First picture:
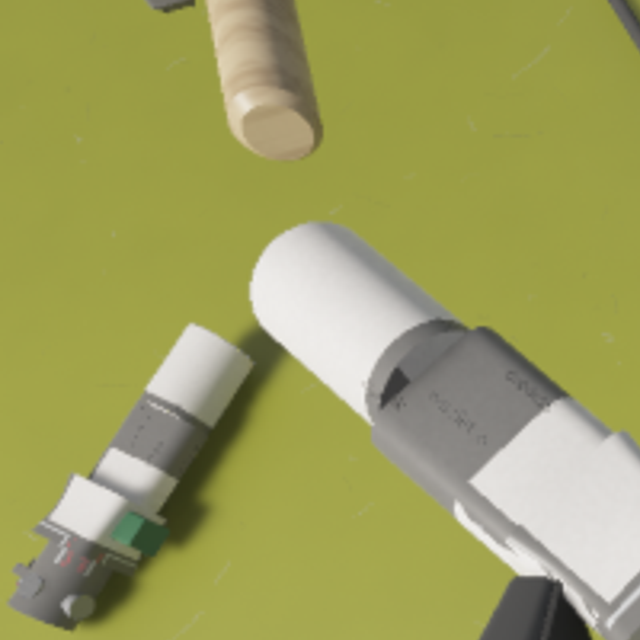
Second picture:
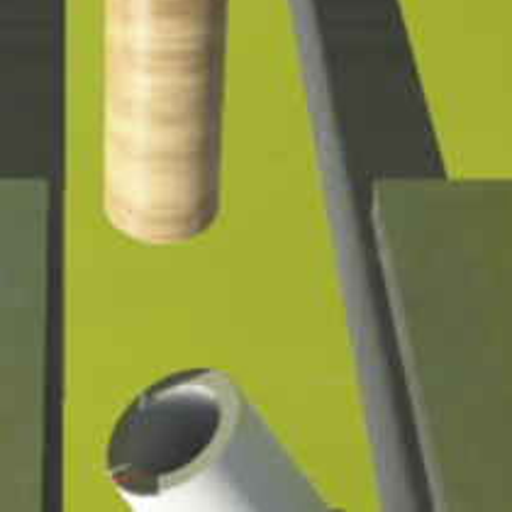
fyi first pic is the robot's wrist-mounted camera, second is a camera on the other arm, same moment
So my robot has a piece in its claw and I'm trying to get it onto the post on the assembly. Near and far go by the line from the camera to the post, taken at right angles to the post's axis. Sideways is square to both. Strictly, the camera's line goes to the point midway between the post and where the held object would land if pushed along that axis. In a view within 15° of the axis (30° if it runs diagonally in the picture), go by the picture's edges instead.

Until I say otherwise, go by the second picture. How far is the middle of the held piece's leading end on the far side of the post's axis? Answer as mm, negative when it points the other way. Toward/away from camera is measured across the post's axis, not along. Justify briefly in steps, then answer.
The second picture: leading end at (172, 429), post at (161, 214)
The first picture: leading end at (315, 285), post at (278, 133)
Let g be the gap along the axis, d the offset away from the second picture's camera, and s the offset to the right in the second picture
s ≈ 1.6 mm
In the second picture it looks 20.8 mm out along the axis: 0.76 g - 0.65 d = 20.8
In the first picture it looks 15.2 mm out along the axis: 0.65 g + 0.68 d - 0.34 s = 15.2
Solving: g = 26.0 mm, d = -1.7 mm
=> -1.7
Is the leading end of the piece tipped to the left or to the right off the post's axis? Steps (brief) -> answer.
Leading end at (172, 429)
10 mm back along its center line: (221, 491)
If it were straight, that would be at (170, 500)
The difference has a component of 50.7 px to the right
At about 10.01 px/mm, that's 50.7 / 10.01 = 5.1 mm
Its back end leans asin(5.1 / 10) = 31° that way, so its leading end points to the left
=> left
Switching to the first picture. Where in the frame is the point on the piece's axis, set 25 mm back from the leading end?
(456, 407)
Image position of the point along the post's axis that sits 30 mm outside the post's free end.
(316, 326)
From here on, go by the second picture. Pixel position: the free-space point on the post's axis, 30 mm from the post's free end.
(155, 445)
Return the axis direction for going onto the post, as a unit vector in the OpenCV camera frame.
[0.00, -0.85, -0.52]
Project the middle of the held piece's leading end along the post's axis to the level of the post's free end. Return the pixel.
(179, 227)
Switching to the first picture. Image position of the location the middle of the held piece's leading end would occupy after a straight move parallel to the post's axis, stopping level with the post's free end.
(281, 117)
